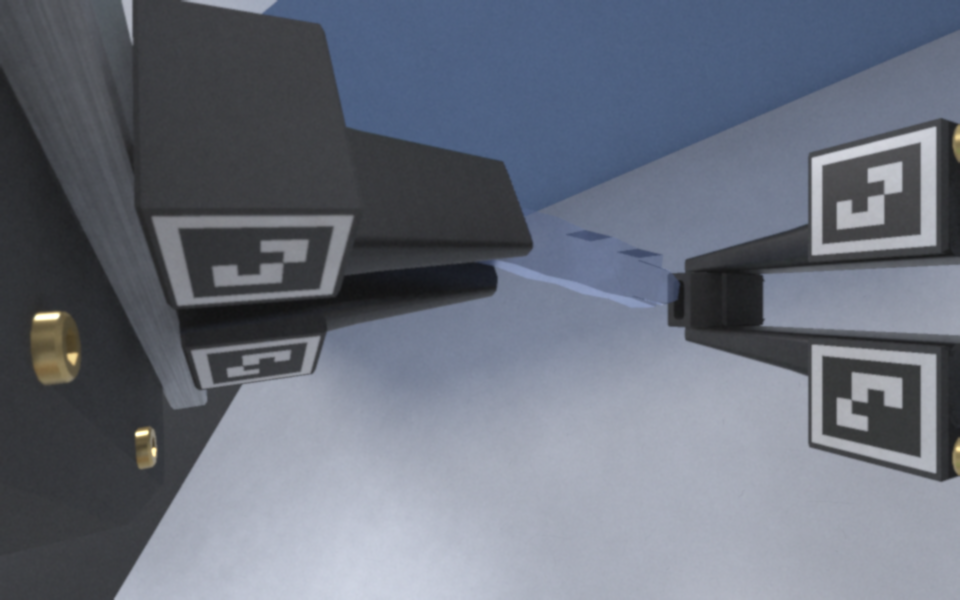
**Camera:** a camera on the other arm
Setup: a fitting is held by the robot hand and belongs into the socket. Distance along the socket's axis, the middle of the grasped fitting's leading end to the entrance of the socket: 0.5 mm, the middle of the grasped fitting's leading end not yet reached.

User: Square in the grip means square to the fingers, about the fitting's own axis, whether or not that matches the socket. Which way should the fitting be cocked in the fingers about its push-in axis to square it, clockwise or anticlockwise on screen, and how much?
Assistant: anticlockwise, 24.7°
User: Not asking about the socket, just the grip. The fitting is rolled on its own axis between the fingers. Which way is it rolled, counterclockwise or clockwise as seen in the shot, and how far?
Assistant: Clockwise, 24.7°
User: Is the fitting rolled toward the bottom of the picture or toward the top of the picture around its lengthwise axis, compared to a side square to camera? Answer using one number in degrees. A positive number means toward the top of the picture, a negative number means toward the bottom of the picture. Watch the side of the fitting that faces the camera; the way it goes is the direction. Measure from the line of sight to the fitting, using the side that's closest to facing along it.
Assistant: 16.1
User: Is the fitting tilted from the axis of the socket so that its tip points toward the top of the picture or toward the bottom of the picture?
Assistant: down
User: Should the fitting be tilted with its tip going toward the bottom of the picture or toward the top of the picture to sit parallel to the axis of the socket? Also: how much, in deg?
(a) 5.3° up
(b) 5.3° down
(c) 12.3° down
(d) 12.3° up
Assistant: d
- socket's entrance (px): (678,300)
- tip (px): (676,291)
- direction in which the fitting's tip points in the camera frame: [0.87, 0.21, 0.43]
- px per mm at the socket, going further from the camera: 4.1
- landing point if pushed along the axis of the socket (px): (678,291)
